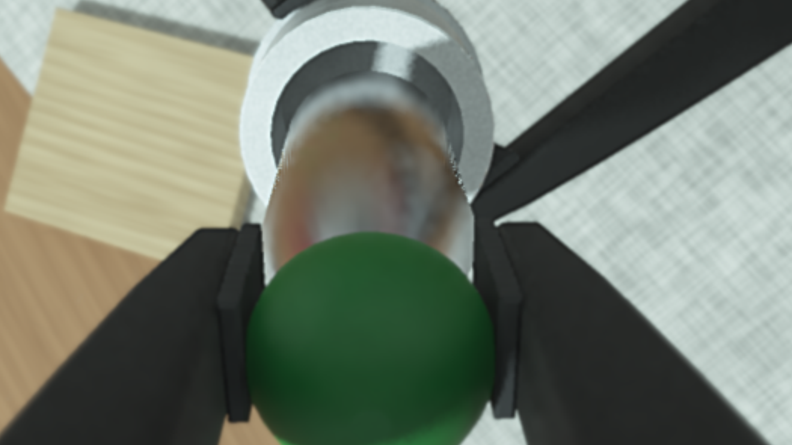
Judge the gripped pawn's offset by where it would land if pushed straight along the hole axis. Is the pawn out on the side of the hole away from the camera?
Yes
